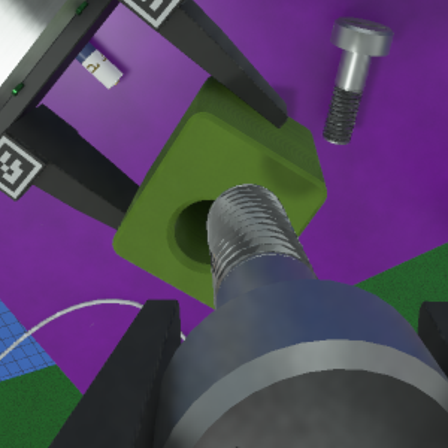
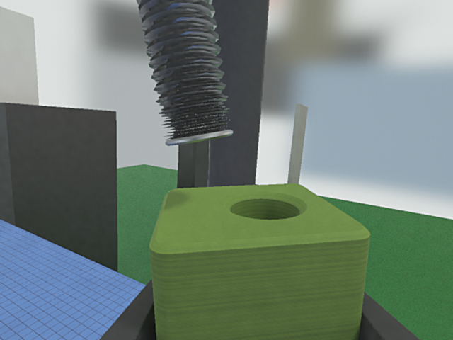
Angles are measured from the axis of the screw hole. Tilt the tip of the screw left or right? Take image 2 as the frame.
Left
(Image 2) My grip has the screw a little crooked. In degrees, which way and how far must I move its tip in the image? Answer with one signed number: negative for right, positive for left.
8.7°
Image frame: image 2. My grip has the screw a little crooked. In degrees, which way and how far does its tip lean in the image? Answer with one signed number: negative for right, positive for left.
-8.7°
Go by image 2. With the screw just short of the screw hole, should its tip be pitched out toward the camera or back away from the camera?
Back away from the camera
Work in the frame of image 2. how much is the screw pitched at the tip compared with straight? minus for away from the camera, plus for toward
+2.8°
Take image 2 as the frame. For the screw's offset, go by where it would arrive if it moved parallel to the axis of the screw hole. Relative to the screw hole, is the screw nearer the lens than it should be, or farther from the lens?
Nearer
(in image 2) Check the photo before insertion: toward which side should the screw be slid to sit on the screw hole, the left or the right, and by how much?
The right, 18.9 mm
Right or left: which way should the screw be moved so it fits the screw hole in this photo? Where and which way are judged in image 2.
right
